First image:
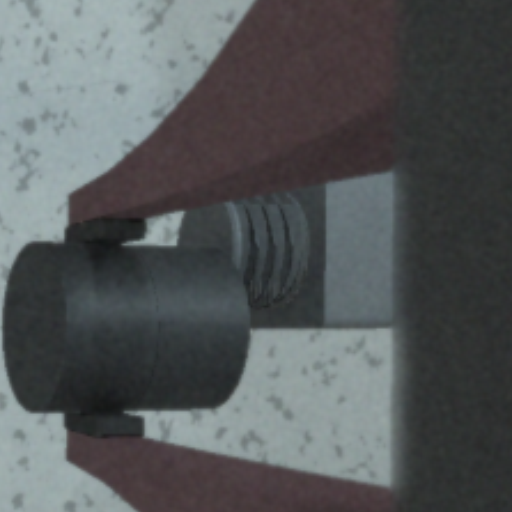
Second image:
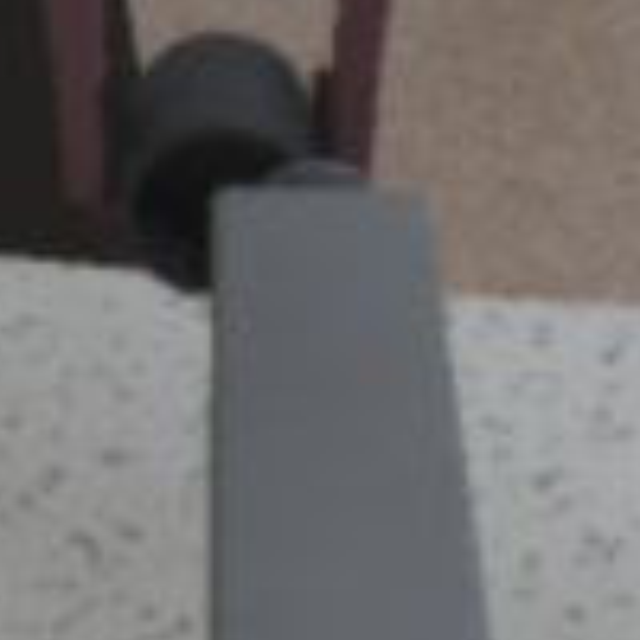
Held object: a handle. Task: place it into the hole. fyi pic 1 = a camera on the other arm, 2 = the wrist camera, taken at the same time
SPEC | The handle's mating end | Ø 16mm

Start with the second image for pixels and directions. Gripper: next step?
Shift the handle 10.3 mm left and 1.3 mm to the near side. Then slide it straight in.
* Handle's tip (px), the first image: [203, 247]
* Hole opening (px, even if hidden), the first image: [206, 328]
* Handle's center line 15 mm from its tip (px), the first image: [303, 250]
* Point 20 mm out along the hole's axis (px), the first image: [338, 329]
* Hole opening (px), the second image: [215, 214]
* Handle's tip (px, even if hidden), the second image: [316, 224]
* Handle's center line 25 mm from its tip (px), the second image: [324, 359]
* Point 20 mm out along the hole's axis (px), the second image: [211, 319]
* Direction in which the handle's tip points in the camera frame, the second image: [0.00, -0.31, 0.95]
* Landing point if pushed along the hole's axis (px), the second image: [315, 224]
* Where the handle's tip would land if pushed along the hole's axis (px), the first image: [202, 247]
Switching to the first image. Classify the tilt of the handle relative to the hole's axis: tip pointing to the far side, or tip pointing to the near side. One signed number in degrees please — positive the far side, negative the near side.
0
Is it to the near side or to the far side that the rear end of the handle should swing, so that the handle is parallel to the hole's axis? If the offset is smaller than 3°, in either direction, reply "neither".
neither
